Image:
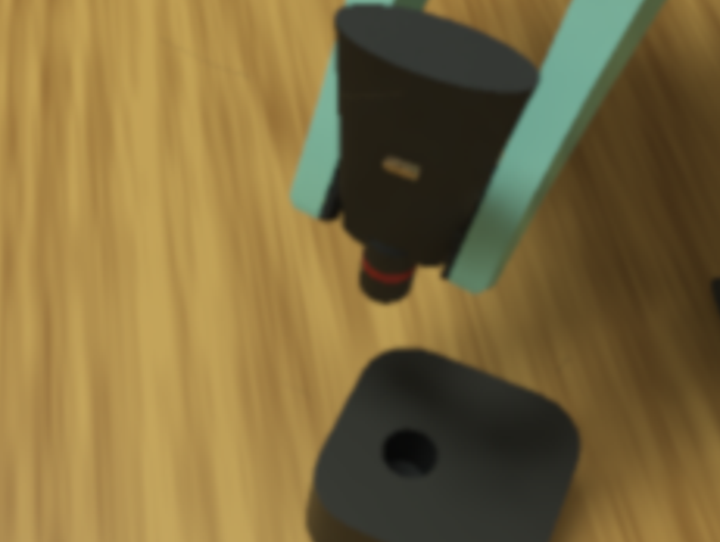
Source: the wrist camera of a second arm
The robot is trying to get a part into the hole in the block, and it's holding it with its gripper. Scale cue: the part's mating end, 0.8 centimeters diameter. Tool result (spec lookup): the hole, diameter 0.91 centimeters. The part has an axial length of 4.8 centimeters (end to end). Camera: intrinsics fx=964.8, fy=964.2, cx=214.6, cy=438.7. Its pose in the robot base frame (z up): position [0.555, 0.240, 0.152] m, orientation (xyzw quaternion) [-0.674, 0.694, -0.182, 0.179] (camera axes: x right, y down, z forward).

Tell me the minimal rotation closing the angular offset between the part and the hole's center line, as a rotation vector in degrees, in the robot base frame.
[4, 10, 0]
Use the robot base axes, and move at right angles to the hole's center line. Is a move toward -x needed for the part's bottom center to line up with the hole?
yes
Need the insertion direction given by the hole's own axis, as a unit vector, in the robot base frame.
[0.00, 0.00, -1.00]
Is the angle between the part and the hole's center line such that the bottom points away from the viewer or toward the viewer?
away
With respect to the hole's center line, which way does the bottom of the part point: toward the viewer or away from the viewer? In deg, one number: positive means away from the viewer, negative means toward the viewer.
10
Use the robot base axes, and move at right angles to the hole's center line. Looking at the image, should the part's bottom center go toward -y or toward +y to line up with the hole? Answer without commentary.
-y
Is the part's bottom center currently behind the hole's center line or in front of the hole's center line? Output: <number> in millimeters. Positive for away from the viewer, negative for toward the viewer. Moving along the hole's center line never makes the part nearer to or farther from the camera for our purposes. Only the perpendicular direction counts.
13
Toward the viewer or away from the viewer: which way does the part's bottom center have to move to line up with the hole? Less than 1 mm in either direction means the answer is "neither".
toward
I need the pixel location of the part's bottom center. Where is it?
(385, 281)
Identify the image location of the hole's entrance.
(409, 453)
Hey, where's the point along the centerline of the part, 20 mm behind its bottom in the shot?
(401, 203)
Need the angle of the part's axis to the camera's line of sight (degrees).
30
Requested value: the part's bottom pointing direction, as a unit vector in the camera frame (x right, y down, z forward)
[0.06, 0.34, 0.94]
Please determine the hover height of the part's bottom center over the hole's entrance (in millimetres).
24
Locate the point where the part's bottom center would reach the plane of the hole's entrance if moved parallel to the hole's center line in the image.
(363, 372)
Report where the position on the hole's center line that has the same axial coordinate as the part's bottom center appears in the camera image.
(439, 369)
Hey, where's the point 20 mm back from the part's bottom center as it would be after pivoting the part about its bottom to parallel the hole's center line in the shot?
(408, 182)
